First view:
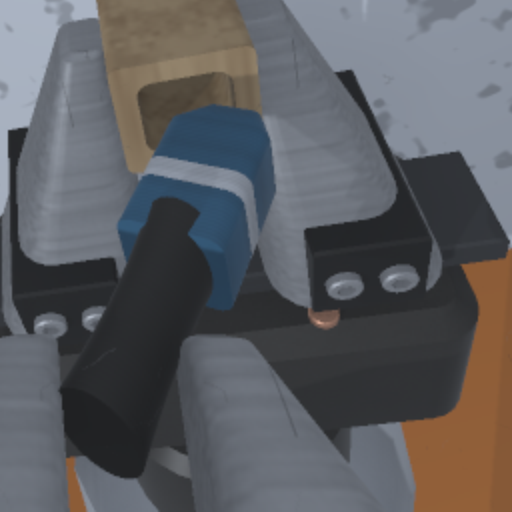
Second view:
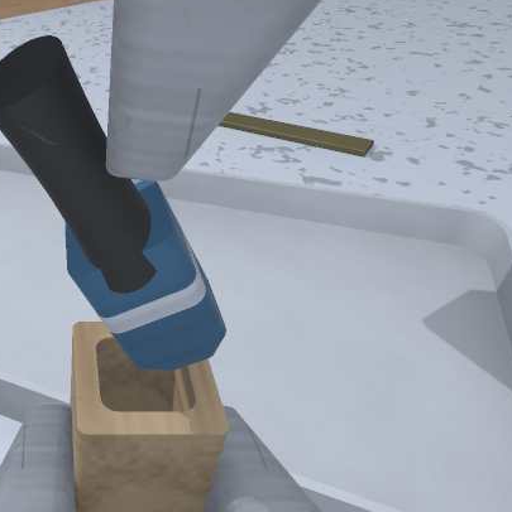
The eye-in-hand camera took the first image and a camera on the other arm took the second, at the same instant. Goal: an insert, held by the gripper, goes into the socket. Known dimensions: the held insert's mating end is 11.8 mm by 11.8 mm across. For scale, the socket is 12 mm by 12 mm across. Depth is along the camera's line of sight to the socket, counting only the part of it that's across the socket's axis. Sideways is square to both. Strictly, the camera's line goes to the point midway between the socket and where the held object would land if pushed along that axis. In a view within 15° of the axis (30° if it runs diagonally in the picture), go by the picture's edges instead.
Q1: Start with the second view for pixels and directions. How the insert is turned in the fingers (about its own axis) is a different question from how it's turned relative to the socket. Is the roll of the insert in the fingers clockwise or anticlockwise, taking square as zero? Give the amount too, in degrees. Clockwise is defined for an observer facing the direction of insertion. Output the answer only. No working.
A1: anticlockwise, 17.4 deg
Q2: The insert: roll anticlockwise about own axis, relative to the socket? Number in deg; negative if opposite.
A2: 0.6
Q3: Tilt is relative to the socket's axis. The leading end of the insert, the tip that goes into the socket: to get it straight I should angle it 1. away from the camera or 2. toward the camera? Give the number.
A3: 2
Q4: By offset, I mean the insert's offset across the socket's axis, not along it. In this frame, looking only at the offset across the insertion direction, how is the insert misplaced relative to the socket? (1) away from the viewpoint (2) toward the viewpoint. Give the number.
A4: 1
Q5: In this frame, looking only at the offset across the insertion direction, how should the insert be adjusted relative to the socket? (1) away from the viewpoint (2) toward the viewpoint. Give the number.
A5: 2
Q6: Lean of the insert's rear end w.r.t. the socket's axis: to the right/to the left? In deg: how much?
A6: left, 27.2 deg
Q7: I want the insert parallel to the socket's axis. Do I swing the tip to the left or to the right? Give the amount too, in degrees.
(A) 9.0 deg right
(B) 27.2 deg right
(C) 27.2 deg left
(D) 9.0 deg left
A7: C
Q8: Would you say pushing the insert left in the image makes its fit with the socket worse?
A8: No
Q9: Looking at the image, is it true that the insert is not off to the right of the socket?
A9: No
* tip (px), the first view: x=235, y=127
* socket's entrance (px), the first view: x=188, y=113
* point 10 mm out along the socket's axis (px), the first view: x=202, y=168
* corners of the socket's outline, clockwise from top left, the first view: x=134, y=86, x=231, y=68, x=240, y=139, x=148, y=154
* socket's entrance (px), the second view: x=143, y=372
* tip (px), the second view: x=185, y=343
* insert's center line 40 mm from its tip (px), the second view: x=27, y=82
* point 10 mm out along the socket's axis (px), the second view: x=151, y=318
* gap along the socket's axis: 4.7 mm
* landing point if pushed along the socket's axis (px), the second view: x=180, y=367
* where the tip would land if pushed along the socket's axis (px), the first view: x=227, y=102
